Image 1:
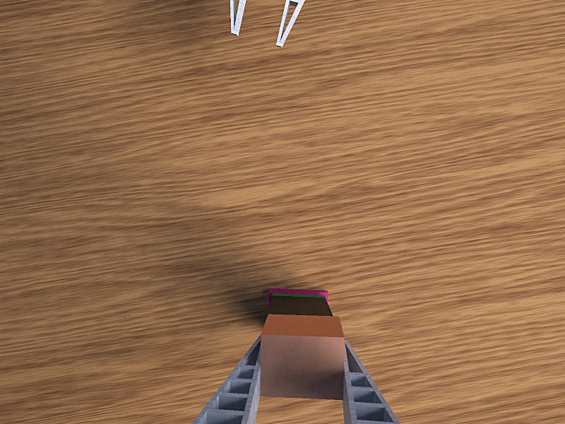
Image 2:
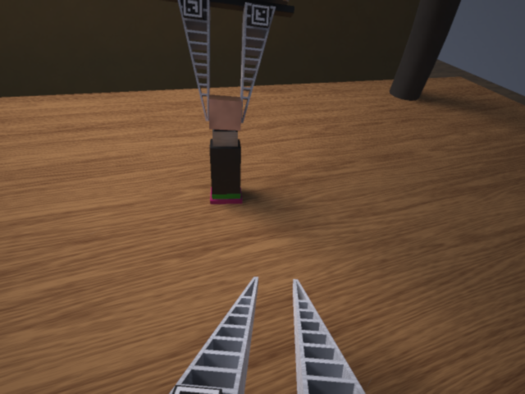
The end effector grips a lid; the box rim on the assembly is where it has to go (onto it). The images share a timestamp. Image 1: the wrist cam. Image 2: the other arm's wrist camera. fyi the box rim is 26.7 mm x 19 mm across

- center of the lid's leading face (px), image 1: (303, 341)
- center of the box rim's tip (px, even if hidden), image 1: (300, 356)
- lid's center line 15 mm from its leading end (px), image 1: (302, 353)
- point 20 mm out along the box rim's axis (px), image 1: (302, 373)
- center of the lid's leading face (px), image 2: (224, 126)
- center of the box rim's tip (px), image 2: (225, 128)
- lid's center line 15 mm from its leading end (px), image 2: (224, 111)
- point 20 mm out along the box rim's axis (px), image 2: (224, 109)
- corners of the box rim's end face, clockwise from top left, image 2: (212, 125), (237, 126), (237, 131), (212, 131)
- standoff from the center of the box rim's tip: 5 mm
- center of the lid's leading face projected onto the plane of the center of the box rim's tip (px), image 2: (224, 131)
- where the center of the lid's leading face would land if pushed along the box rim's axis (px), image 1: (302, 338)
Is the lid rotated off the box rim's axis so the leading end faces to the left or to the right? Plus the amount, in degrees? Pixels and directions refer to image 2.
2 degrees left
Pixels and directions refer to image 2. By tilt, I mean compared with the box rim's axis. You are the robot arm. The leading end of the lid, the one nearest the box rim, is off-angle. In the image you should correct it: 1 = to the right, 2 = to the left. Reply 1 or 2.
1
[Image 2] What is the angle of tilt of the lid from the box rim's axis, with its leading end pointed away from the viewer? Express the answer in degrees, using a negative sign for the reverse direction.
-3
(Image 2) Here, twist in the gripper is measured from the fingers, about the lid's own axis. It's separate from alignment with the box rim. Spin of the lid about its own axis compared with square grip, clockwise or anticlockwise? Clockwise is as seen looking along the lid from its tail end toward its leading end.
anticlockwise
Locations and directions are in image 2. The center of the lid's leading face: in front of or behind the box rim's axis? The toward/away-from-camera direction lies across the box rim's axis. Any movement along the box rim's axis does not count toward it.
in front
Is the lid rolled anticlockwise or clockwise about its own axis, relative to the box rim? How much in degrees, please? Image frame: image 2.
2 degrees anticlockwise
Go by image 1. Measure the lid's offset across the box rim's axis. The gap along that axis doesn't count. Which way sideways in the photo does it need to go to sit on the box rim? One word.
left
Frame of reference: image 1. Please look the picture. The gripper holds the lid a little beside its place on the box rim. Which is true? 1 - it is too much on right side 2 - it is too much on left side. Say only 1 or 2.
1
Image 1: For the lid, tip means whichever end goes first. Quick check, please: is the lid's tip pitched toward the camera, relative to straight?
Yes
